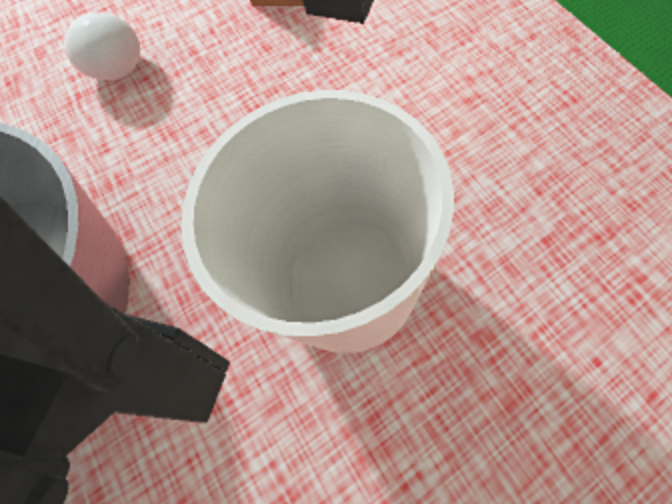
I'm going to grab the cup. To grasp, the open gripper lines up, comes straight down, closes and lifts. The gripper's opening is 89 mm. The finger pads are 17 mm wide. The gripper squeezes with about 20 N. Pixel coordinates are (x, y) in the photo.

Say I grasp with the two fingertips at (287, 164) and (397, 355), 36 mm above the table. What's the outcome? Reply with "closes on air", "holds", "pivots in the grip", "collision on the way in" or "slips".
holds
